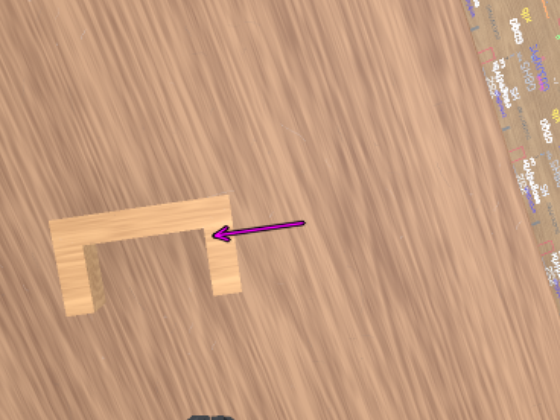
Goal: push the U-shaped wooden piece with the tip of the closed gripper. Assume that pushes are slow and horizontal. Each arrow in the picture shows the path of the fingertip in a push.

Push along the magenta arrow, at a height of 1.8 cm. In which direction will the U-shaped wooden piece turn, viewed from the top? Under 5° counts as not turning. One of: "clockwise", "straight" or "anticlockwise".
straight

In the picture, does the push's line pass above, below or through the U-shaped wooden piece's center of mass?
Through it

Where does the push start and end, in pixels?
From (303, 223) to (215, 235)
